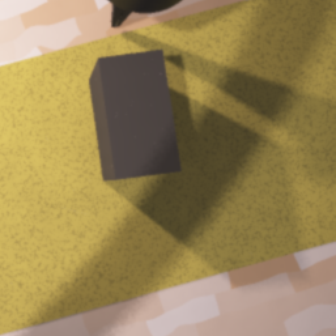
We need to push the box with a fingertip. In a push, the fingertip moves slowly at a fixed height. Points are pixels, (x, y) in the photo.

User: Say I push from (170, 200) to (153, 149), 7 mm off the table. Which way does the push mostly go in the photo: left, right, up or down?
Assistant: up

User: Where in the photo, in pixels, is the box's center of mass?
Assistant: (130, 120)

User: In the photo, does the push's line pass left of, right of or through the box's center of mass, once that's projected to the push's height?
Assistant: Right of it

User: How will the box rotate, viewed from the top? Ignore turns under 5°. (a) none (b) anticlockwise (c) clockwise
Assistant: b
